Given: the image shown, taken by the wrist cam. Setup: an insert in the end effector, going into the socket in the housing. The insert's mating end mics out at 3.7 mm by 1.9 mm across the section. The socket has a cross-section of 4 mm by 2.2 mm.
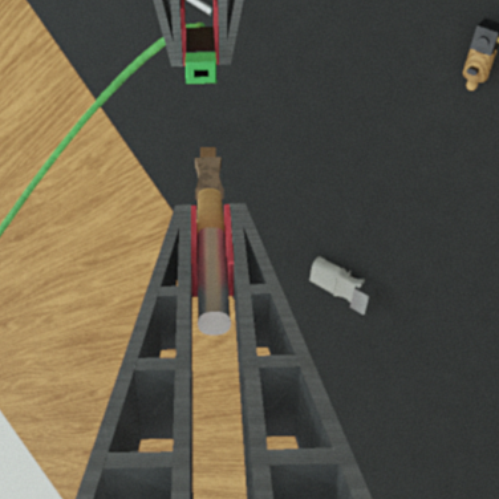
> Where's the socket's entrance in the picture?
(201, 73)
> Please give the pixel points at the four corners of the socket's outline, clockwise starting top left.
(193, 70), (208, 69), (208, 77), (193, 77)
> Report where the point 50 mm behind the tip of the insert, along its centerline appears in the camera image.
(213, 300)
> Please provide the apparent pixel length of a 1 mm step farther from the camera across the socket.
3.4
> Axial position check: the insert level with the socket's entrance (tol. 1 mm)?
no
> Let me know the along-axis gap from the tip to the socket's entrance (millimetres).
21.8 mm
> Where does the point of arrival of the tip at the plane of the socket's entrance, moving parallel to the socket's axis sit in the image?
(206, 105)
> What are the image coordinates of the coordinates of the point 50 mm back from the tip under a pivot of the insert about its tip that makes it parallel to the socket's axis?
(213, 300)
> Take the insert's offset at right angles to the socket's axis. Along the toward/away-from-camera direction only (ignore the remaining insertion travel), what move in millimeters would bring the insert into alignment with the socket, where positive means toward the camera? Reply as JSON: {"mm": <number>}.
{"mm": 9.8}
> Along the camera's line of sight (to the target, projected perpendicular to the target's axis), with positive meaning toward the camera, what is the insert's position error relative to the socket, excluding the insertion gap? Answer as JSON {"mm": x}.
{"mm": -9.8}
